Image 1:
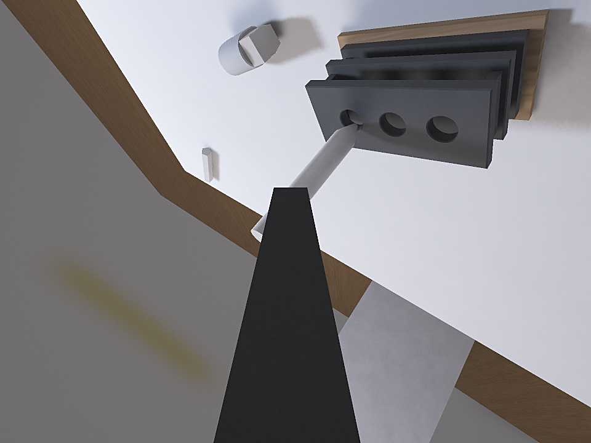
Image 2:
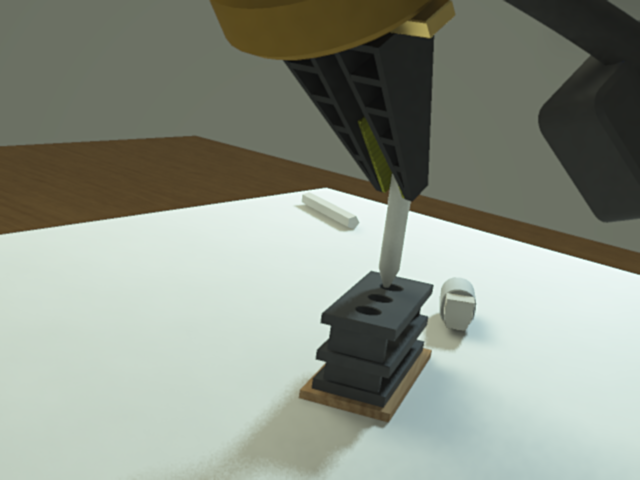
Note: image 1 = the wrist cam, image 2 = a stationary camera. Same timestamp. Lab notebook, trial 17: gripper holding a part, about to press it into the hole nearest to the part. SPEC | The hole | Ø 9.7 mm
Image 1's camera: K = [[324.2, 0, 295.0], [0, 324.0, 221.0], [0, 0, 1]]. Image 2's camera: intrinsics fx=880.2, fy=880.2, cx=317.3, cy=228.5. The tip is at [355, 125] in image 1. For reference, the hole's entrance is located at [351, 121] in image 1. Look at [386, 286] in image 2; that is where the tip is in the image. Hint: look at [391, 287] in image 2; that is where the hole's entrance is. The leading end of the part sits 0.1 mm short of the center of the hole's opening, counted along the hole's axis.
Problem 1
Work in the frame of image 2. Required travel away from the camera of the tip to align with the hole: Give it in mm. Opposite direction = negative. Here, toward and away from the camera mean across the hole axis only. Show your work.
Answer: Image 2: tip at [386, 286], hole at [391, 287]
Image 1: tip at [355, 125], hole at [351, 121]
Let g be the gap along the axis, d the offset away from image 2's camera, and s the offset to the right in image 2
s ≈ -2.2 mm
In image 2 it looks -0.1 mm out along the axis: 0.96 g + 0.3 d = -0.1
In image 1 it looks 2.4 mm across the axis (right is positive): -0.52 d - 0.85 s = 2.4
Solving: g = 0.2 mm, d = -1.0 mm
Final answer: 1.0
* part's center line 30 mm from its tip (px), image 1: [311, 178]
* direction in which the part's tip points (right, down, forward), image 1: [0.58, -0.73, 0.36]
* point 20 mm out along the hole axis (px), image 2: [398, 241]
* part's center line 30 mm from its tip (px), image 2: [396, 216]
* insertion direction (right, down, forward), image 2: [-0.13, 0.96, 0.25]
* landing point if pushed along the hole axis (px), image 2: [386, 287]
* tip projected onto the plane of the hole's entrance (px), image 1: [355, 125]
